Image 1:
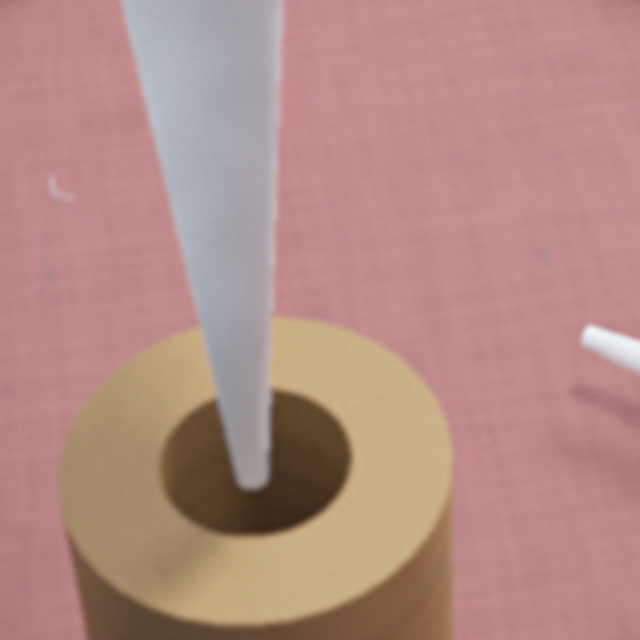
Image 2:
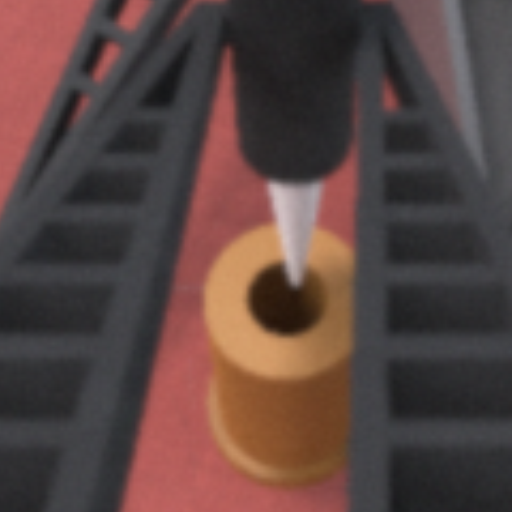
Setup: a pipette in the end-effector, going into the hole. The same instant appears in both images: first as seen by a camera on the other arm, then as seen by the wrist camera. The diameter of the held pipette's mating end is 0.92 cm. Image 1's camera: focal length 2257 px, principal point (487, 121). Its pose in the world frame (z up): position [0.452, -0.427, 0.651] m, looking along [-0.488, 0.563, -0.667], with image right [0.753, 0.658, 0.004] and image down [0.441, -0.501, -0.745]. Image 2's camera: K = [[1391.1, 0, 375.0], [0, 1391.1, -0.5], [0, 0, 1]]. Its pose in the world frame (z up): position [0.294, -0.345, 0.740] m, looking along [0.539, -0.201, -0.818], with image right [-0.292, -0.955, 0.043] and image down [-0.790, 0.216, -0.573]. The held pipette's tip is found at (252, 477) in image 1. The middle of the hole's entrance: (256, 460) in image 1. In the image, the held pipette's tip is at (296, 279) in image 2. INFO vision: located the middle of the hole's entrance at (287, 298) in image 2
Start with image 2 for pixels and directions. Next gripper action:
Shift the pipette 1.5 mm left and 2.3 mm towards the camera. Then push it straight in.

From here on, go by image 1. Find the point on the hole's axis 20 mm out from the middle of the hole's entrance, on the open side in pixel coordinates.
(234, 244)

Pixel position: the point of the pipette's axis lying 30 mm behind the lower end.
(216, 129)

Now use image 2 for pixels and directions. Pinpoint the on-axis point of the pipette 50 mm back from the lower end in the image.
(295, 117)

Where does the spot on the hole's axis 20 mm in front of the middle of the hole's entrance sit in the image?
(285, 242)

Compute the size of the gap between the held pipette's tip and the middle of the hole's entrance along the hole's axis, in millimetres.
1.7 mm

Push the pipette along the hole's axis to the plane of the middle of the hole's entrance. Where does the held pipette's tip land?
(296, 284)

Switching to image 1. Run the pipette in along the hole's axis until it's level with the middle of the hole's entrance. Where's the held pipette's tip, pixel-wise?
(253, 493)
